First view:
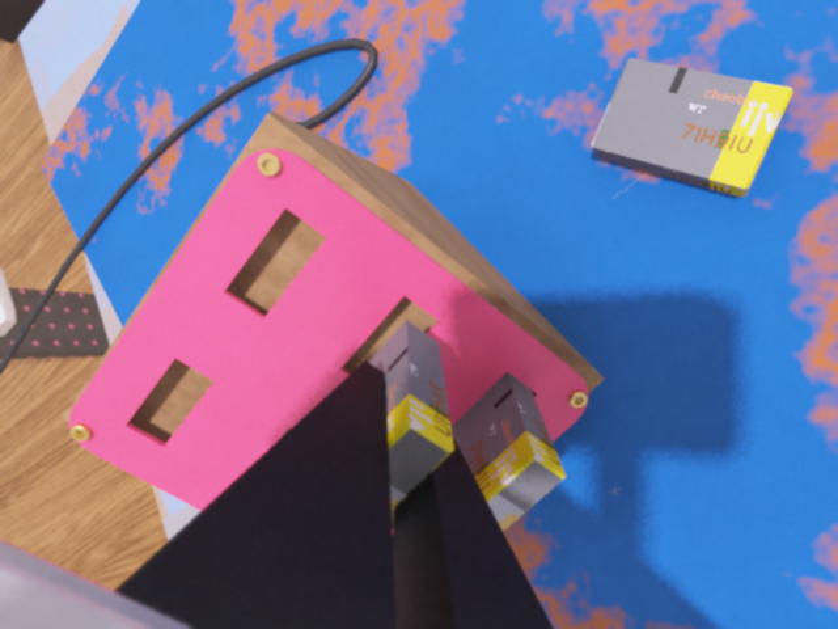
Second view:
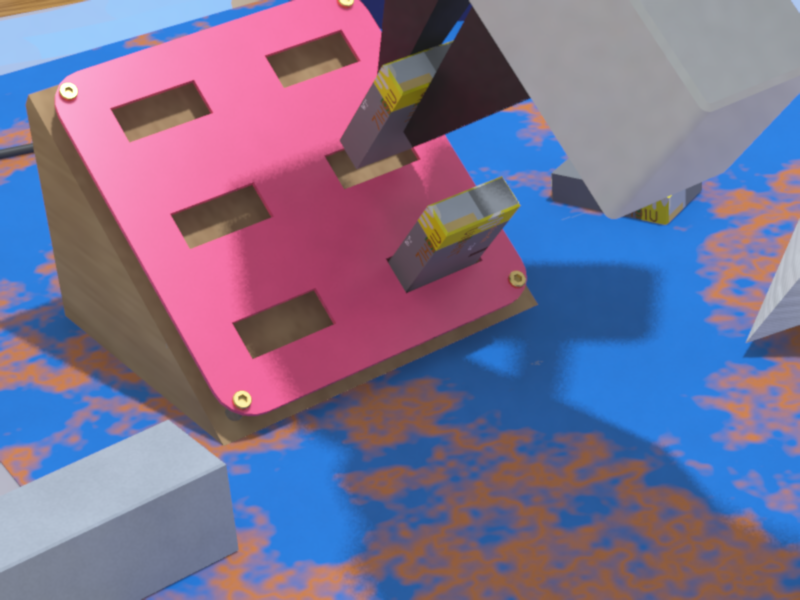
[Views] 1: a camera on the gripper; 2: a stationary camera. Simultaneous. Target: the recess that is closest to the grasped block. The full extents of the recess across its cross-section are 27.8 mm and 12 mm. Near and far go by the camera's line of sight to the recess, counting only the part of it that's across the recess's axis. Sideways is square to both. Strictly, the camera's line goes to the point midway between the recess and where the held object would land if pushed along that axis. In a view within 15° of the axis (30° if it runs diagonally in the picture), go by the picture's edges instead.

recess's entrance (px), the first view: (389, 345)
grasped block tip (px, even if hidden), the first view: (389, 366)
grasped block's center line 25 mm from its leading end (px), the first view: (388, 426)
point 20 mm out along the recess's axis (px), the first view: (387, 386)
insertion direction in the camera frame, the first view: [-0.03, -0.41, 0.91]
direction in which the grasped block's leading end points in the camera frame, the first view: [-0.03, -0.41, 0.91]
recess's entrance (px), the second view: (372, 157)
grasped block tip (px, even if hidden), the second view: (383, 142)
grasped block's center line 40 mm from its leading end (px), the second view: (429, 69)
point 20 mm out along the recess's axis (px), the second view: (394, 123)
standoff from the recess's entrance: 10.1 mm
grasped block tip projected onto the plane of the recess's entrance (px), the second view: (373, 159)
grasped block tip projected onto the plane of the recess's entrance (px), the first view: (390, 347)
